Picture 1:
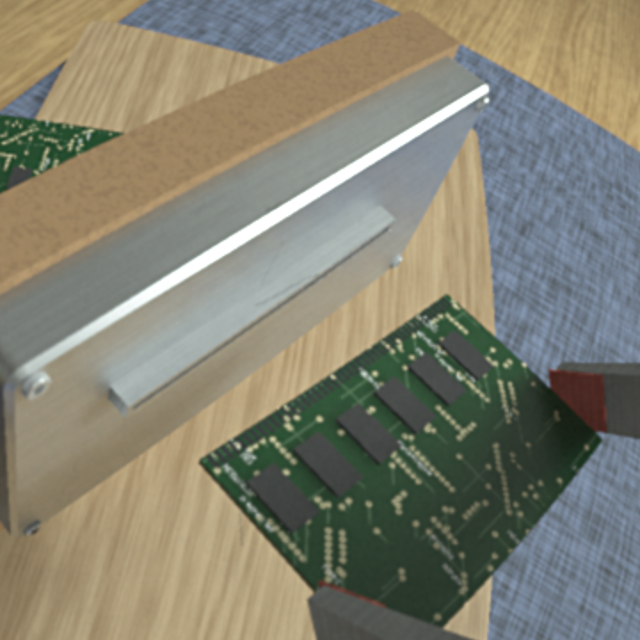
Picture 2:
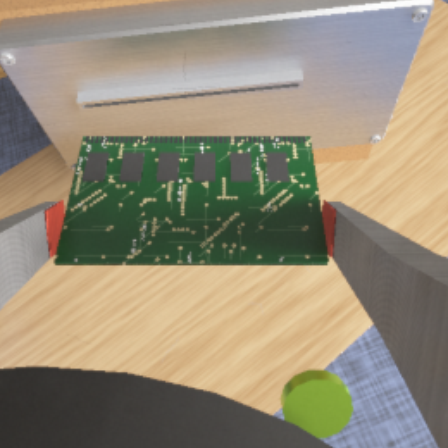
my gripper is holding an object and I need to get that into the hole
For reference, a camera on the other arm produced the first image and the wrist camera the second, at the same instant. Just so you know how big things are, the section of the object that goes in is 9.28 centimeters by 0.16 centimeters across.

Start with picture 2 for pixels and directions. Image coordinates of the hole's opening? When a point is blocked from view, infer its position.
(189, 95)
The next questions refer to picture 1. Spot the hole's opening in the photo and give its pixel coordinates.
(280, 305)
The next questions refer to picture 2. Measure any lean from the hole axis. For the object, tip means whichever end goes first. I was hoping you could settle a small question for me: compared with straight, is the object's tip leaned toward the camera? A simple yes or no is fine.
No
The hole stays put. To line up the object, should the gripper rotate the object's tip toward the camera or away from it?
Rotate the tip 5° toward the camera.
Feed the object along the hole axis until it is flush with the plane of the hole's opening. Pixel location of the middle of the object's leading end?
(195, 99)
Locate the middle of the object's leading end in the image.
(196, 137)
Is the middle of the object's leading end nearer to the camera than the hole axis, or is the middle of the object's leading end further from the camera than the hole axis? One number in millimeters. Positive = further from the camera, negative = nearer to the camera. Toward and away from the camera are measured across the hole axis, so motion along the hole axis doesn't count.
2.3
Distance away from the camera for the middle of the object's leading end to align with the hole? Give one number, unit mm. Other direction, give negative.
-2.3
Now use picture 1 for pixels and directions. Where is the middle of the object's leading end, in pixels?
(342, 366)
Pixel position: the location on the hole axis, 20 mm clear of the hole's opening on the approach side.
(339, 363)
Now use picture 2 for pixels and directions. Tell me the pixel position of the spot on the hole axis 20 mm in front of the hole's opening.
(190, 132)
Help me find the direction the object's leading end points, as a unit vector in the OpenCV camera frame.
[0.00, -0.84, 0.54]
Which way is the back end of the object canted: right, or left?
It's canted left.
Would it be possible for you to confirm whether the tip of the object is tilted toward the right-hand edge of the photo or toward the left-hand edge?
It is tilted toward the right-hand edge.
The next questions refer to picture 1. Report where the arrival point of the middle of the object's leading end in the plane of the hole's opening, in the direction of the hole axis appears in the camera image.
(283, 308)
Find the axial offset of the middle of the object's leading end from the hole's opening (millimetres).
20.5 mm
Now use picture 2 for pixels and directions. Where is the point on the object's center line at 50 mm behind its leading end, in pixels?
(192, 242)
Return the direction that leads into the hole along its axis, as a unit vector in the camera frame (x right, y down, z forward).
[-0.06, -0.88, 0.47]
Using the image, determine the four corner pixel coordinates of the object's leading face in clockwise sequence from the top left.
(88, 135), (304, 135), (304, 138), (89, 138)
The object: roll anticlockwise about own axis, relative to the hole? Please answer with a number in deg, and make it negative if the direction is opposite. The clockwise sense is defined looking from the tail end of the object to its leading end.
-5
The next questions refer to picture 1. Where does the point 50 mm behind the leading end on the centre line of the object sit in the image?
(493, 516)
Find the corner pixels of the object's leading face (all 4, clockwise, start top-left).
(207, 453), (442, 296), (439, 300), (206, 457)
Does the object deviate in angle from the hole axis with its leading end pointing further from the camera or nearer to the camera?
Further
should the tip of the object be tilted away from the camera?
no
